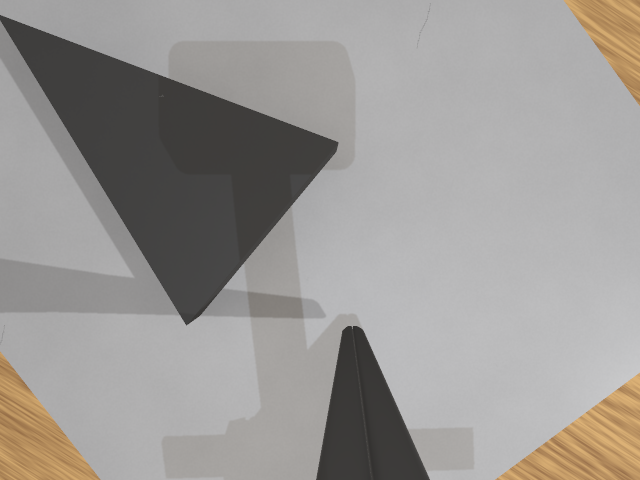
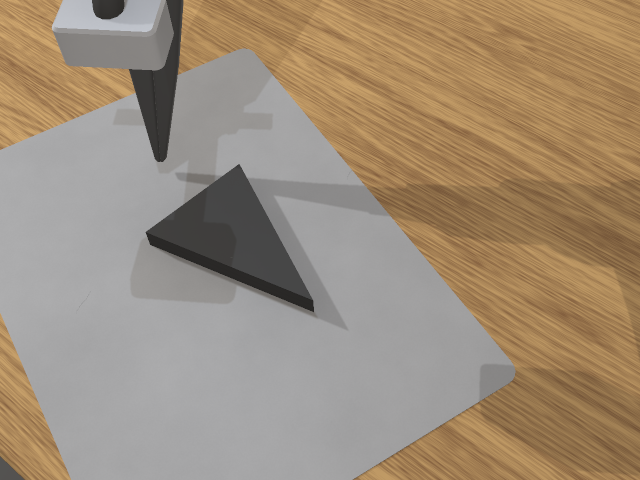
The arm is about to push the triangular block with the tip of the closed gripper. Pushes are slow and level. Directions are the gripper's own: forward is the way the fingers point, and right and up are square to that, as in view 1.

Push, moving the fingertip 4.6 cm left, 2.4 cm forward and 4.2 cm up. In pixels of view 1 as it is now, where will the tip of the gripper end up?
(199, 177)

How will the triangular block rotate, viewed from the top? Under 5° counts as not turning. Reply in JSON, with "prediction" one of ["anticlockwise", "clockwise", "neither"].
{"prediction": "neither"}

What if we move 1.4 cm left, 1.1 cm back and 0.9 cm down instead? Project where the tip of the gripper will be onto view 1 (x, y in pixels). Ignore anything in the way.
(308, 381)

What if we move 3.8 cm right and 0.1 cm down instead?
(472, 329)
